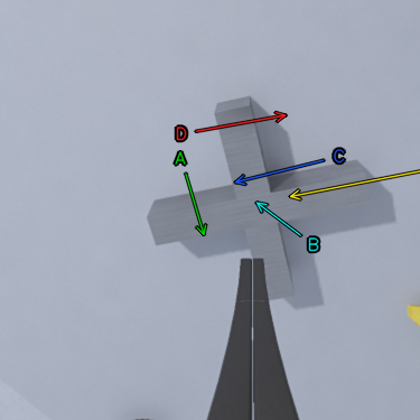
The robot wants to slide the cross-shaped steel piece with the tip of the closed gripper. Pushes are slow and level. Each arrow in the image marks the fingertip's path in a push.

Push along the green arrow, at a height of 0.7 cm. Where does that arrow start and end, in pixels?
From [185, 173] to [203, 234]

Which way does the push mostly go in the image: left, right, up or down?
down

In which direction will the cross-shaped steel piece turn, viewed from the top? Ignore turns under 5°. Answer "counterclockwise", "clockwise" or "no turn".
counterclockwise
